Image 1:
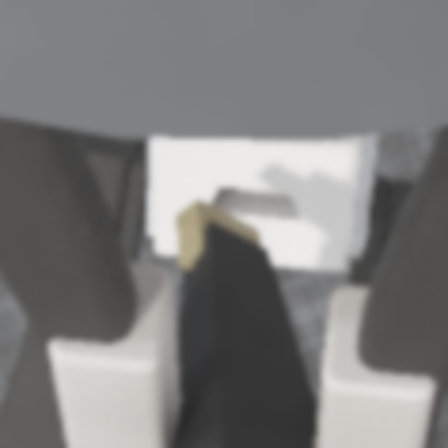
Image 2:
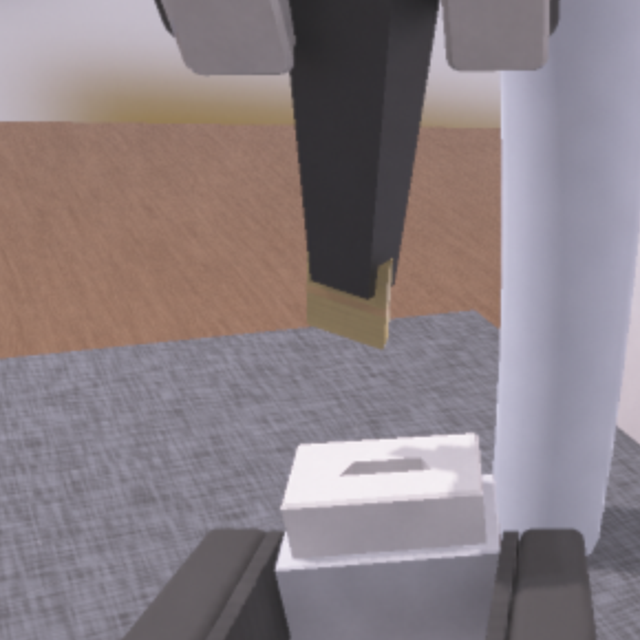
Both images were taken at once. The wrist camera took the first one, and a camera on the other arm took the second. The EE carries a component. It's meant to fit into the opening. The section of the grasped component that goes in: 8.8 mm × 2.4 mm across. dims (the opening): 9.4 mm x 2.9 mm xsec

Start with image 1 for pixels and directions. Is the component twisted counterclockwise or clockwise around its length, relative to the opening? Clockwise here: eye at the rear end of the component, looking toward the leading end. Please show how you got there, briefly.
Across its leading end, its midline runs from (182, 202) to (260, 242)
Matched to the opening, that would run from (176, 222) to (267, 223)
So it's rolled about 28° clockwise
Answer: clockwise

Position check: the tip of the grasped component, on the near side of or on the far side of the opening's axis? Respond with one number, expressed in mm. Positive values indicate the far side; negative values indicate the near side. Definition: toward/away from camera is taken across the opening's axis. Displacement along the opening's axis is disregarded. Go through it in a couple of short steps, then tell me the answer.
Image 1: leading end at (221, 223), opening at (254, 202)
Image 2: leading end at (351, 333), opening at (386, 466)
Let g be the gap along the axis, d the offset away from image 1's camera, and s the offset to the right in image 1
s ≈ -2.6 mm
In image 1 it looks 2.3 mm out along the axis: 0.45 g + 0.89 d + 0.01 s = 2.3
In image 2 it looks 13.5 mm out along the axis: 0.88 g - 0.46 d - 0.12 s = 13.5
Solving: g = 12.9 mm, d = -3.9 mm
Answer: -3.9

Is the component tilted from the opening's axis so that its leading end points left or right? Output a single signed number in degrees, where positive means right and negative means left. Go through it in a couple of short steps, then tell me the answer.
Leading end at (221, 223)
30 mm back along its center line: (244, 424)
If it were straight, that would be at (182, 400)
The difference has a component of 66.3 px right
At about 12.16 px/mm, that's 66.3 / 12.16 = 5.5 mm
Its rear end leans asin(5.5 / 30) = 11° that way, so its leading end points left
Answer: -11

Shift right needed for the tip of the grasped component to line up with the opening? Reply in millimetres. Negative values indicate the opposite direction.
+2.6

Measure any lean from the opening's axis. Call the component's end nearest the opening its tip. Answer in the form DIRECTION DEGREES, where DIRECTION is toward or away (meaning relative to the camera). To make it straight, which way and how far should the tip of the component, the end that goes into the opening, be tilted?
away 2

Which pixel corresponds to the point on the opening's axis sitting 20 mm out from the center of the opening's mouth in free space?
(233, 306)

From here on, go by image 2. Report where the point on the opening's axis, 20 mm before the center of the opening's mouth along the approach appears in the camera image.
(358, 276)

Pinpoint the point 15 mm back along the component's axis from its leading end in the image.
(356, 180)

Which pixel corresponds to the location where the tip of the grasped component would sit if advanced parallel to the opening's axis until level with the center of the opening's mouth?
(369, 448)

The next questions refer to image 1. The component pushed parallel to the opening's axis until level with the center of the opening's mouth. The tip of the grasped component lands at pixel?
(236, 158)
